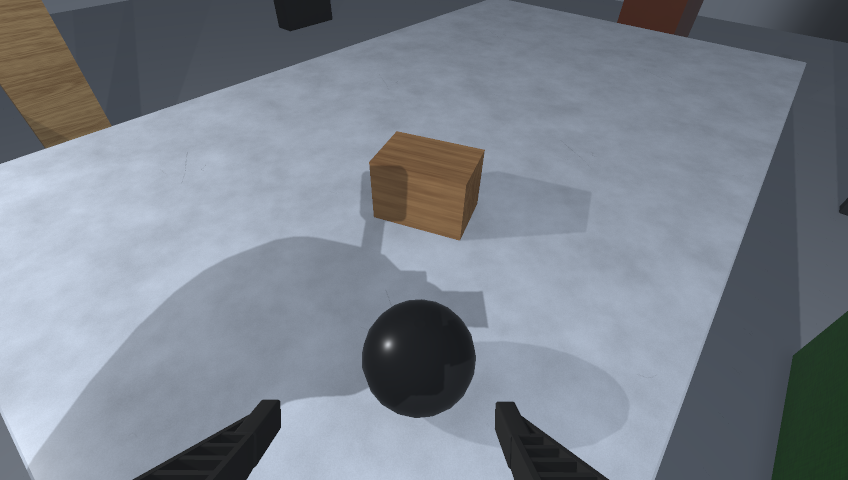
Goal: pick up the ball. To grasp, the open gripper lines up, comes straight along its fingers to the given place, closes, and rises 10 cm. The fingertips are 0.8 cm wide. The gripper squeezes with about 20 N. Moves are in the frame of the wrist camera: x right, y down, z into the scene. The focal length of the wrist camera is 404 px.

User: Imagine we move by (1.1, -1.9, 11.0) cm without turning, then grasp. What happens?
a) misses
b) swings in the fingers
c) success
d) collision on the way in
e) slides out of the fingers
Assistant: e
